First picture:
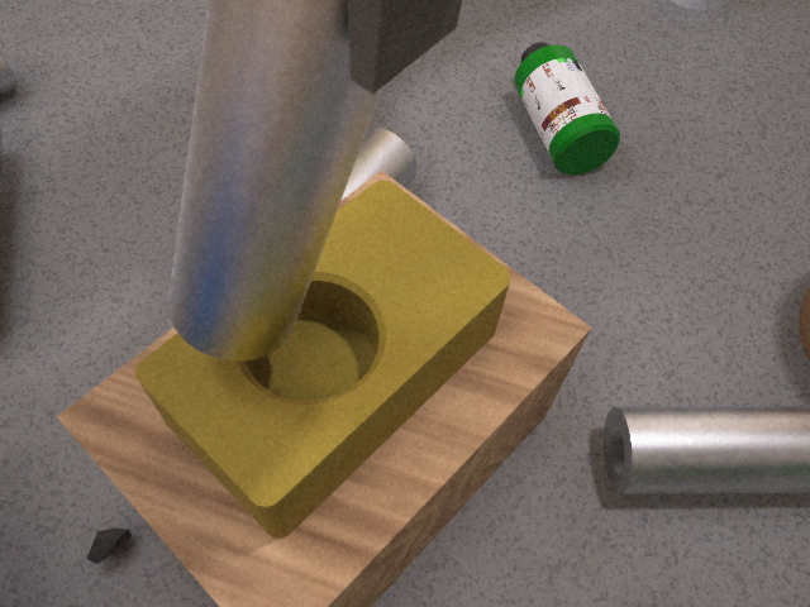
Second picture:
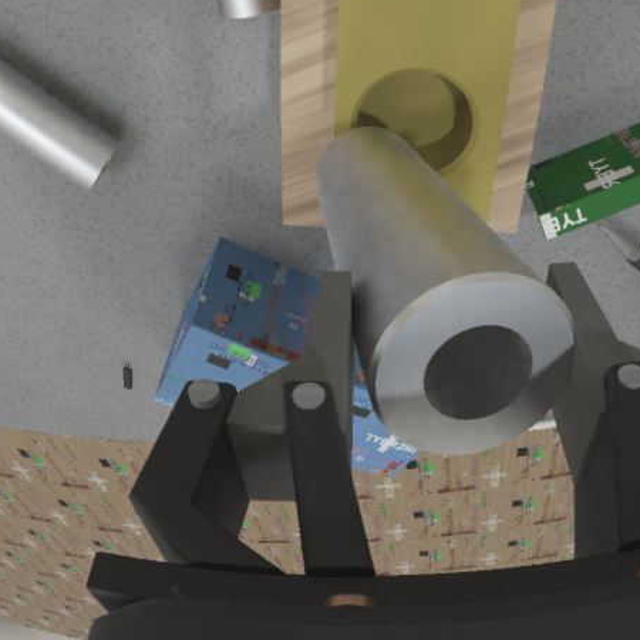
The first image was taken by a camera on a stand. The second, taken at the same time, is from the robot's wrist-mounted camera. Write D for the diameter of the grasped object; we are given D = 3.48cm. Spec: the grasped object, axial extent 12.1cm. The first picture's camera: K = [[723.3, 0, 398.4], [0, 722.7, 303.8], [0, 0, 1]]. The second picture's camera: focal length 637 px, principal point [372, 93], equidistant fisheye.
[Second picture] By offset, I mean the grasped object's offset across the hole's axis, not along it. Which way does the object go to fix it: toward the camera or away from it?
Toward the camera, 11.1 mm.

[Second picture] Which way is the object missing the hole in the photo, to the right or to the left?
It's missing it to the left.

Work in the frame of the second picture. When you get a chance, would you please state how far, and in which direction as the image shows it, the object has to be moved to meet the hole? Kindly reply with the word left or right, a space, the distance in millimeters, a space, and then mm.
right 17.1 mm

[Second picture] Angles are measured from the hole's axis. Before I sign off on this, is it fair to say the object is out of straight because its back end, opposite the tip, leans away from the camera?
No

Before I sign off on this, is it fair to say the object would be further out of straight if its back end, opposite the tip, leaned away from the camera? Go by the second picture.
No

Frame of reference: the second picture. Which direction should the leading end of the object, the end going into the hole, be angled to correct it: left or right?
right

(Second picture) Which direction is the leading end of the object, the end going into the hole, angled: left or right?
left
